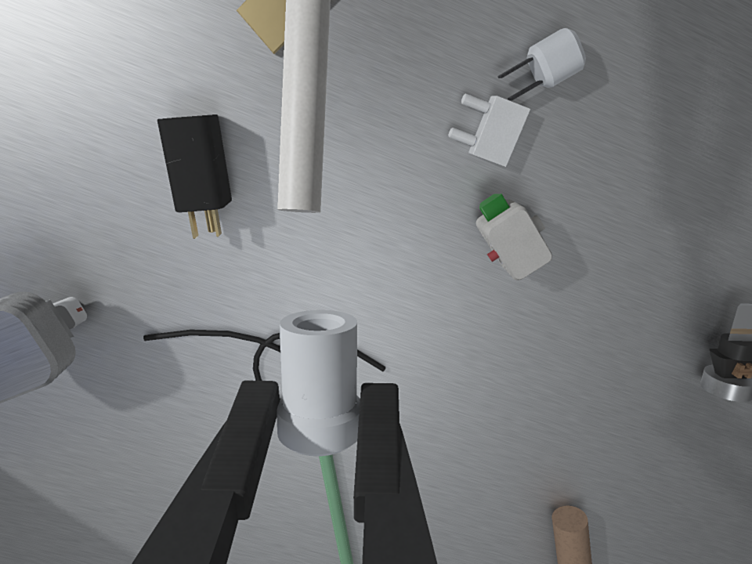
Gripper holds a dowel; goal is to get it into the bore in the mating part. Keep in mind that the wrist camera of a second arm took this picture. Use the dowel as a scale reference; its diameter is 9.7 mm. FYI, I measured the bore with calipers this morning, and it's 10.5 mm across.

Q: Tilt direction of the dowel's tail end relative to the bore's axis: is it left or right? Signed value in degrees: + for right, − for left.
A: 3.6
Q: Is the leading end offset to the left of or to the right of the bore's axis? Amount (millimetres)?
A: 4.1 mm left
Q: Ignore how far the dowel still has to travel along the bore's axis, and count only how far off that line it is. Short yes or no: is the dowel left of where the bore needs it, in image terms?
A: Yes
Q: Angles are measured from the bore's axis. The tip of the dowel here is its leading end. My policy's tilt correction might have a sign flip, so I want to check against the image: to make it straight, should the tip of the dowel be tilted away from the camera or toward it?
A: The tip should be tilted away from the camera.
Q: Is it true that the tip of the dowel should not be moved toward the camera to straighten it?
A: Yes
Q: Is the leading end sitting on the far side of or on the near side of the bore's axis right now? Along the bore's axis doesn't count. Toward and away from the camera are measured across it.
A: Far side
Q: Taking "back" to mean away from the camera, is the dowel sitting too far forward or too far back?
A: too far back
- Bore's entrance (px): (318, 321)
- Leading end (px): (299, 210)
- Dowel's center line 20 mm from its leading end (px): (303, 121)
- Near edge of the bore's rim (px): (319, 329)
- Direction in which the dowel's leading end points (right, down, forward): [-0.05, 1.00, 0.06]
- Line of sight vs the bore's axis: 70.8°
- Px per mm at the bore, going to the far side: 1.4
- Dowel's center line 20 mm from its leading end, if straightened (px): (297, 119)
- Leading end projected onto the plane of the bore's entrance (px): (301, 320)
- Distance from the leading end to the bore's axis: 4.3 mm
